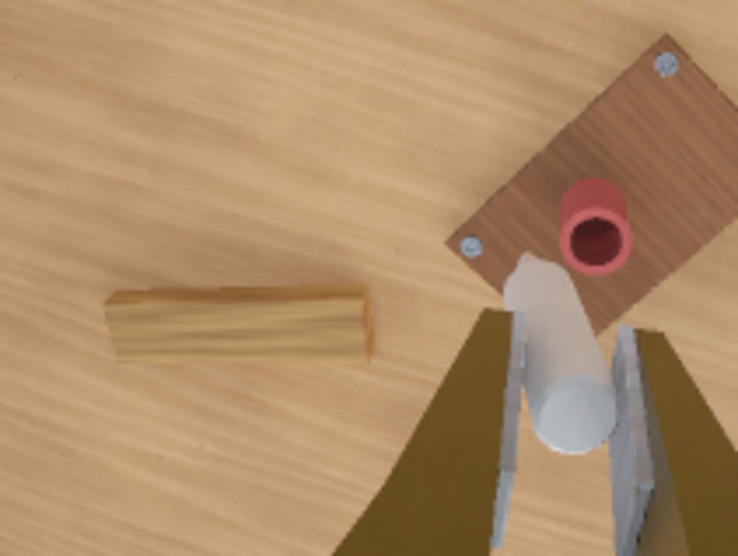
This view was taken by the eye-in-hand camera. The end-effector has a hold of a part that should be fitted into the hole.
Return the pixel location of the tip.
(526, 257)
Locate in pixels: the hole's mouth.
(596, 242)
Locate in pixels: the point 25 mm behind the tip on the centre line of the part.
(542, 304)
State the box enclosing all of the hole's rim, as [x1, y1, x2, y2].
[569, 217, 622, 266]
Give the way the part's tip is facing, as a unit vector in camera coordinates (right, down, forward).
[-0.04, -0.42, 0.90]
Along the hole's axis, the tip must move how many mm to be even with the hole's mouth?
31.4 mm
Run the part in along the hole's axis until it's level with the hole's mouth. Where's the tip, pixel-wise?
(530, 204)
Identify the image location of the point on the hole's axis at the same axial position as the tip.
(601, 299)
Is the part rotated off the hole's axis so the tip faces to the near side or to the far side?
Far side
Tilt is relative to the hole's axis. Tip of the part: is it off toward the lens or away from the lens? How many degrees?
Away from the lens, 3°
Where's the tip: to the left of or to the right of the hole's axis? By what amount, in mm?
15.6 mm left
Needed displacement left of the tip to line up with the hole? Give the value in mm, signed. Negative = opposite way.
-15.6
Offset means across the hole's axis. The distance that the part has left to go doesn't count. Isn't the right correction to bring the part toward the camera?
No
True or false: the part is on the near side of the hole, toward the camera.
True
